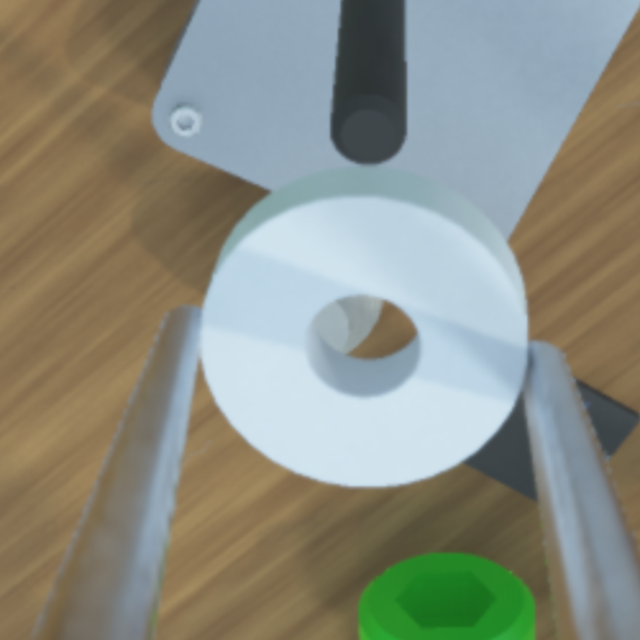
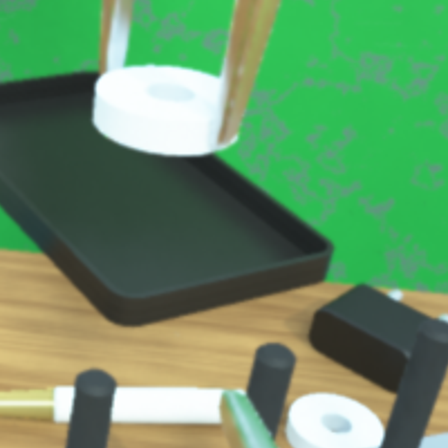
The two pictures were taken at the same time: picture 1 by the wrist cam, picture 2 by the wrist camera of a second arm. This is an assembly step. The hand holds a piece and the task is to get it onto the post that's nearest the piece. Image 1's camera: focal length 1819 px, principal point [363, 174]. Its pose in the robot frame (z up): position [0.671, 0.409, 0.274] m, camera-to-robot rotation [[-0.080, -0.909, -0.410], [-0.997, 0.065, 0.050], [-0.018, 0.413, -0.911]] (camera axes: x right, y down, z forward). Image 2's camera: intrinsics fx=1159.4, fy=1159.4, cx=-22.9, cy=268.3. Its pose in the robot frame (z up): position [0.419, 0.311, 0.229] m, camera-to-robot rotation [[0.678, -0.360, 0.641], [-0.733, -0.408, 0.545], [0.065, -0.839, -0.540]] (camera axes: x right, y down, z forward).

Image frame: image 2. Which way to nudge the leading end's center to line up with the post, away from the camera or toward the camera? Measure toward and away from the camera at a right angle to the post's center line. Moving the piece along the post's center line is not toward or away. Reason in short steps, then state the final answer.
Image 2: leading end at [165, 125], post at [96, 377]
Image 1: leading end at [367, 310], post at [368, 134]
Let g be the gap along the axis, d the offset away from image 2's camera, and s the offset to the right in image 2
s ≈ 5.5 mm
In image 2 it looks 49.6 mm out along the axis: 0.8 g + 0.61 d - 0.01 s = 49.6
In image 1 it looks 15.3 mm out along the axis: 0.39 g - 0.72 d - 0.57 s = 15.3
Solving: g = 57.7 mm, d = 5.7 mm
Answer: toward
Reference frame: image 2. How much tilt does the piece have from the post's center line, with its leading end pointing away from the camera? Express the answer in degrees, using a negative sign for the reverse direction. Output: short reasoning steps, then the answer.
If it were straight, the piece would be seen about 65° from end-on
It's seen about 68° from end-on
Its tail end leans 68 - 65 = 3° away from the camera, so its leading end points toward the camera
Answer: -3
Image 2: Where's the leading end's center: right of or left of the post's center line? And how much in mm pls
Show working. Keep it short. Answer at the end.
Leading end at [165, 125], post at [96, 377]
Gap along the axis ≈ 57.8 mm
Pushed straight on, it lands at [124, 365]
Its miss has a component of 25.7 px right
Scale that way ≈ 4.66 px/mm
Offset = 25.7 / 4.66 = 5.5 mm
Answer: right, 5.5 mm
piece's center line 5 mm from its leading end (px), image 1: [364, 337]
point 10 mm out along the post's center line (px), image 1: [366, 169]
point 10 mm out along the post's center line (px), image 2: [102, 340]
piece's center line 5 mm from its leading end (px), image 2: [168, 100]
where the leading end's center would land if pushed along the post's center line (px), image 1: [375, 70]
